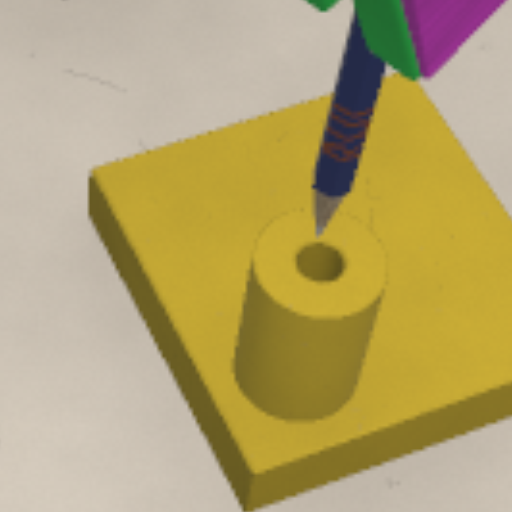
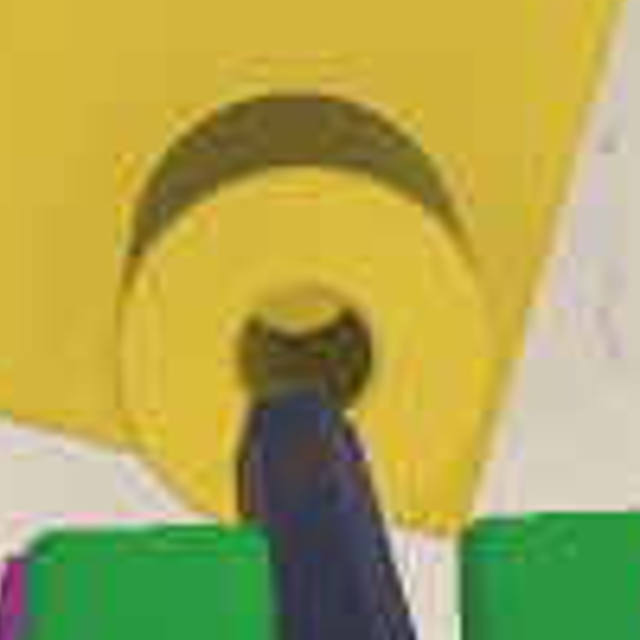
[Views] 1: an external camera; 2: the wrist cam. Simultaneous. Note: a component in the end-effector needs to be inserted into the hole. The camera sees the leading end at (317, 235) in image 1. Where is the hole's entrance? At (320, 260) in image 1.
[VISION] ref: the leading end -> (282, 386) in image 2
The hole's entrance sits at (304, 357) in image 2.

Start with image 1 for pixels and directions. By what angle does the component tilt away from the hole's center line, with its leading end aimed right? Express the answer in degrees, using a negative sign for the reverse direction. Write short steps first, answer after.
Leading end at (317, 235)
30 mm back along its center line: (347, 123)
If it were straight, that would be at (343, 119)
The difference has a component of 4.8 px right
At about 6.53 px/mm, that's 4.8 / 6.53 = 0.7 mm
Its rear end leans asin(0.7 / 30) = 1° that way, so its leading end points left
Final answer: -1
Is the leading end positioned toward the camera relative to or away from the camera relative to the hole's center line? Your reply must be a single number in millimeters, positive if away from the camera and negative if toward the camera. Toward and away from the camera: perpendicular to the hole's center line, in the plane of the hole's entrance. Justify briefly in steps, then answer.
Image 1: leading end at (317, 235), hole at (320, 260)
Image 2: leading end at (282, 386), hole at (304, 357)
Let g be the gap along the axis, d the offset away from image 1's camera, and s the offset to the right in image 1
s ≈ -1.4 mm
In image 1 it looks 3.9 mm out along the axis: 0.6 g + 0.8 d = 3.9
In image 2 it looks 1.6 mm out along the axis: 0.21 g - 0.83 d - 0.51 s = 1.6
Solving: g = 5.9 mm, d = 0.4 mm
Final answer: +0.4
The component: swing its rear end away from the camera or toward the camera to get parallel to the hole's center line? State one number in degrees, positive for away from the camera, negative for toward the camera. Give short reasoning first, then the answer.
Leading end at (317, 235)
30 mm back along its center line: (347, 123)
If it were straight, that would be at (343, 119)
The difference has a component of 2.6 px toward the camera
At about 4.92 px/mm, that's 2.6 / 4.92 = 0.5 mm
Its rear end leans asin(0.5 / 30) = 1° that way, so its leading end points away from the camera
Final answer: +1
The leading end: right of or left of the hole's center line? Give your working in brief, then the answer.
Leading end at (317, 235), hole at (320, 260)
Gap along the axis ≈ 5.9 mm
Pushed straight in, it lands at (313, 256)
Its miss has a component of 8.3 px left
Scale that way ≈ 5.92 px/mm
Offset = 8.3 / 5.92 = 1.4 mm
Final answer: left
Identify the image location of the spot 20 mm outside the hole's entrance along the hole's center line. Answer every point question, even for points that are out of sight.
(337, 187)
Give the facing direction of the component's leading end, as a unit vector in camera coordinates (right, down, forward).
[-0.03, 0.55, 0.84]
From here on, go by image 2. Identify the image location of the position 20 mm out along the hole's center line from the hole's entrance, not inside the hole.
(312, 434)
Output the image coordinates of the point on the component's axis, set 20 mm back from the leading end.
(299, 469)
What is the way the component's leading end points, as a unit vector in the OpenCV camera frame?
[-0.05, -0.11, 0.99]
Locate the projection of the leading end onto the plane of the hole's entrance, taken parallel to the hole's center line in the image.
(281, 365)
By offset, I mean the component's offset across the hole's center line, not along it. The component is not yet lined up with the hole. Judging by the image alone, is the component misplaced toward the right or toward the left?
Toward the left
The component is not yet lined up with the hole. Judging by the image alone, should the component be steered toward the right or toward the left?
Toward the right
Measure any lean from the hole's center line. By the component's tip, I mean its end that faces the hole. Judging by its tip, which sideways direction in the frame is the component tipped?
Left
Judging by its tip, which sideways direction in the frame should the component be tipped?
Right
